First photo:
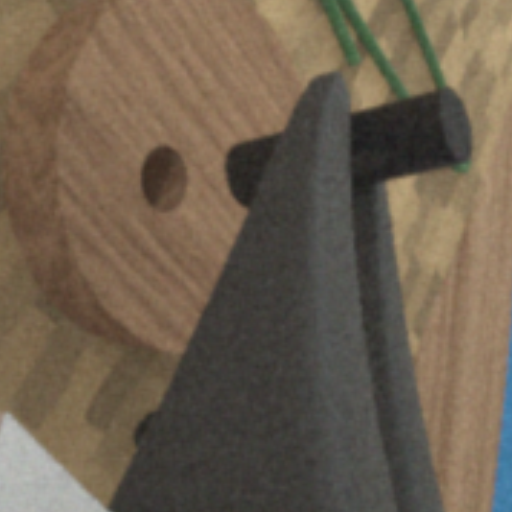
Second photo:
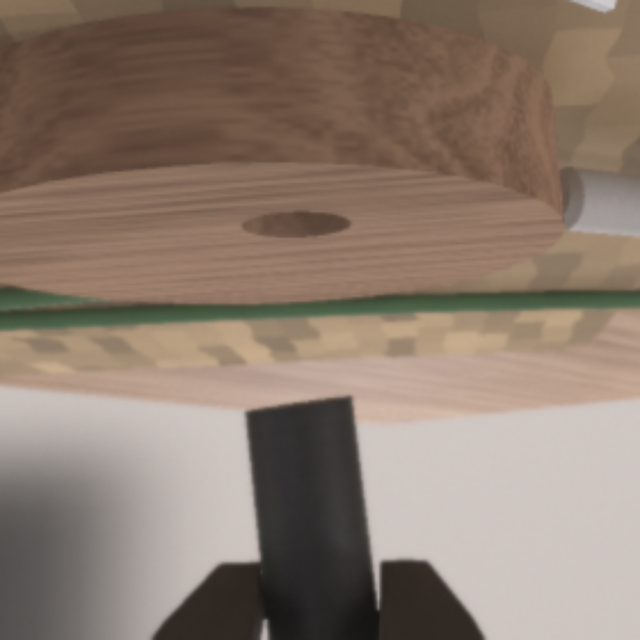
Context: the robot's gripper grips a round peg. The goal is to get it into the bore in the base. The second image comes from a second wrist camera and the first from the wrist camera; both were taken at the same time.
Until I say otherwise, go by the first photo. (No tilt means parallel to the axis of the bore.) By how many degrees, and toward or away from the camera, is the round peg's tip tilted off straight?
3 degrees, toward the camera.
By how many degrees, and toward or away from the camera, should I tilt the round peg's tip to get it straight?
3 degrees, away from the camera.
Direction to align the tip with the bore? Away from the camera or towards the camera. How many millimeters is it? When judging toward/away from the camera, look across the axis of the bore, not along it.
0.2 mm towards
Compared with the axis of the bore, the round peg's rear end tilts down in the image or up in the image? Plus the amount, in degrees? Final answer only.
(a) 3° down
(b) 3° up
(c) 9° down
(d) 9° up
d
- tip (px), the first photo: (246, 176)
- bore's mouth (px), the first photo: (164, 178)
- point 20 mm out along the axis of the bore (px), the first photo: (232, 177)
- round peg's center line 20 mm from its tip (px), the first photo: (328, 156)
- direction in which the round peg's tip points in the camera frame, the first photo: [-0.86, 0.24, 0.45]
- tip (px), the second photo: (298, 403)
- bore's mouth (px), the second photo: (296, 225)
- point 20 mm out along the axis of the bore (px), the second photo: (298, 374)
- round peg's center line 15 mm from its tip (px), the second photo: (312, 524)
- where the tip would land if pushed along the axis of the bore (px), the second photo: (296, 225)
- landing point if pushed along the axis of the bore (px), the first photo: (165, 178)
